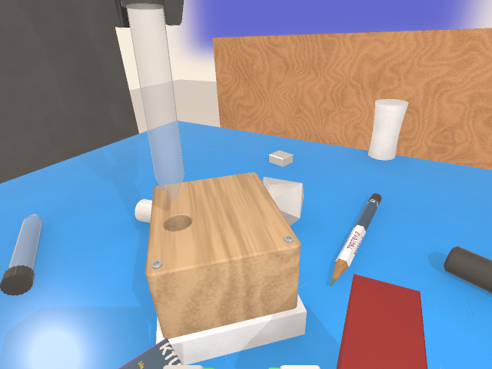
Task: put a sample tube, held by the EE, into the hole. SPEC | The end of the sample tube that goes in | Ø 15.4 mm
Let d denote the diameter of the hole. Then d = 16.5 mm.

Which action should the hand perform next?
Swing the sample tube's back end 2° left and 4° towards the camera, pivoting on its lower end. Then guide it straight in.
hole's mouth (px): (177, 222)
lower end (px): (173, 198)
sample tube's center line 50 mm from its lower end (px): (160, 109)
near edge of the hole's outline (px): (179, 229)
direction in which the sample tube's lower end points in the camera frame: [0.03, 0.91, 0.41]
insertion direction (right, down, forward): [0.04, 0.88, 0.47]
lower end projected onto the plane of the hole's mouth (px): (177, 222)
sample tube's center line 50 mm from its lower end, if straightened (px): (156, 110)
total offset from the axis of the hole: 0.0000 m
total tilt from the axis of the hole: 4°
